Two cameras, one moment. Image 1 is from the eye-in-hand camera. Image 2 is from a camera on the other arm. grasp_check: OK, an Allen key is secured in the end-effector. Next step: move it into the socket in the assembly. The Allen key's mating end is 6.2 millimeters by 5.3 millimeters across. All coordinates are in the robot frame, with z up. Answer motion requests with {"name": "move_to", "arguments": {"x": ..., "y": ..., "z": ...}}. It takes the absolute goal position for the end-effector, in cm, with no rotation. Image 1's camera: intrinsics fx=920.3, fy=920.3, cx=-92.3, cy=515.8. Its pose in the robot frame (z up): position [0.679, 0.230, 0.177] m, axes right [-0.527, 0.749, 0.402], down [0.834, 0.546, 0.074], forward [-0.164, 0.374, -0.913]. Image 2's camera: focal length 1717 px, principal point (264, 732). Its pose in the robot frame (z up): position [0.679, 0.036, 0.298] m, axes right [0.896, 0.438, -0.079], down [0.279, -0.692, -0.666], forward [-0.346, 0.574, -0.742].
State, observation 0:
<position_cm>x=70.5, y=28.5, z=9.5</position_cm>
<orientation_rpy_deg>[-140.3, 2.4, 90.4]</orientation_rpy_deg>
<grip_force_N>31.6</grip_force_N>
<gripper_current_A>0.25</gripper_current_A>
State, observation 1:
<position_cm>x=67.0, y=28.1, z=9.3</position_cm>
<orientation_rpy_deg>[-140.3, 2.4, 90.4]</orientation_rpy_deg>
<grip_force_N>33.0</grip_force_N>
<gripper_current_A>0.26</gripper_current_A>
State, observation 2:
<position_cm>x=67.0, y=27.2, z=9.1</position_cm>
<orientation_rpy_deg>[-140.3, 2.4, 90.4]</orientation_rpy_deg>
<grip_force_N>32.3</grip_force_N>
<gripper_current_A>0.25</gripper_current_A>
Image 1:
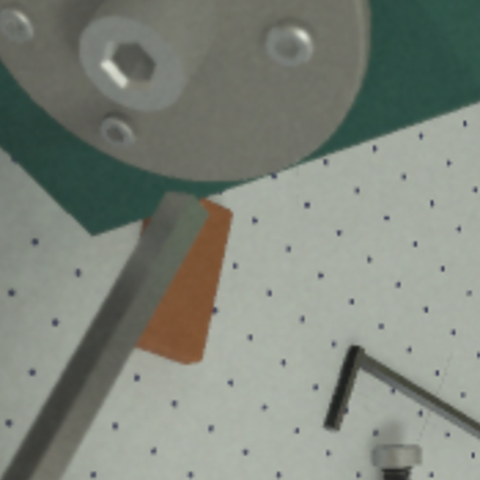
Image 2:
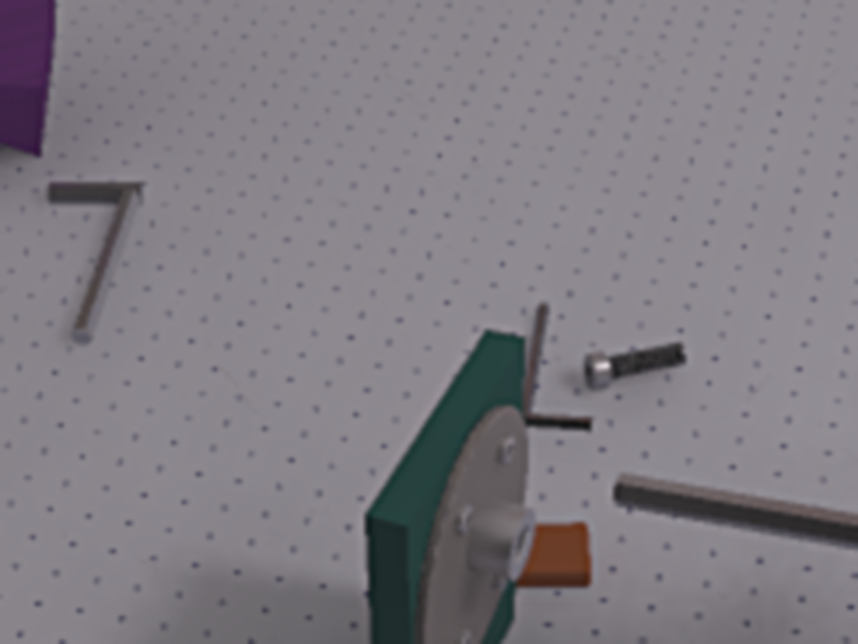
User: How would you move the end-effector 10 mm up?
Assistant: {"name": "move_to", "arguments": {"x": 67.0, "y": 27.2, "z": 10.1}}
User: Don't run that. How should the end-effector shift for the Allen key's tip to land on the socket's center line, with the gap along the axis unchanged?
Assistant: {"name": "move_to", "arguments": {"x": 67.0, "y": 26.0, "z": 8.4}}
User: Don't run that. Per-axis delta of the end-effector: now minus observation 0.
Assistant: x=-3.5, y=-1.3, z=-0.4
